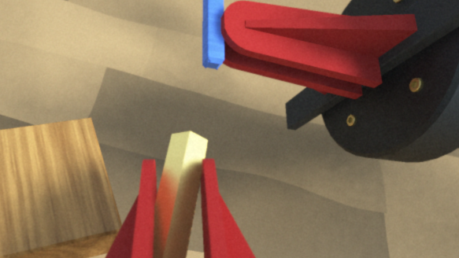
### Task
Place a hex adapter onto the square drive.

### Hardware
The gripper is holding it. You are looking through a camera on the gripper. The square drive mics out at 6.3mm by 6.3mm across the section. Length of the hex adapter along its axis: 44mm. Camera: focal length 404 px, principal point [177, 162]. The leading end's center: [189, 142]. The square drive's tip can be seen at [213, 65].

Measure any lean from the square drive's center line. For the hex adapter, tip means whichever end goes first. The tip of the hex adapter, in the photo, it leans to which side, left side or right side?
right
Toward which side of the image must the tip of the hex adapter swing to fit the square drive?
Left
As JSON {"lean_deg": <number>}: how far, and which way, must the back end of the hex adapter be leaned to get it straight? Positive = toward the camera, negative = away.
{"lean_deg": -13.1}
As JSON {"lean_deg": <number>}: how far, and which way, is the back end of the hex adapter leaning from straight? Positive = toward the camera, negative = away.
{"lean_deg": 13.1}
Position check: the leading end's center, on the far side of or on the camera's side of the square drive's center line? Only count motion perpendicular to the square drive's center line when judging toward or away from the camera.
camera's side
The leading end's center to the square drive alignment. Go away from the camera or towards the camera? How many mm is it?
away, 4.2 mm
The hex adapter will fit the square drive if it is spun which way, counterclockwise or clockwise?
clockwise
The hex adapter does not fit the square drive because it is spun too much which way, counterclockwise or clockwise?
counterclockwise
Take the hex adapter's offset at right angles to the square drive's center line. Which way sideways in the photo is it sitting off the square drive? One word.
left
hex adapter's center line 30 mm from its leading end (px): [171, 227]
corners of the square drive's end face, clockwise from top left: [208, 60], [222, 63], [217, 70], [203, 68]
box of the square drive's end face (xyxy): [203, 60, 222, 70]
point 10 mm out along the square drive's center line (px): [213, 91]
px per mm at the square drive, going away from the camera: 1.5
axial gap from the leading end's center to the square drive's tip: 30.6 mm
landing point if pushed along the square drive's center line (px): [190, 59]
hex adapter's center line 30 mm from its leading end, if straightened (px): [187, 235]
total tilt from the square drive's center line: 15.7°
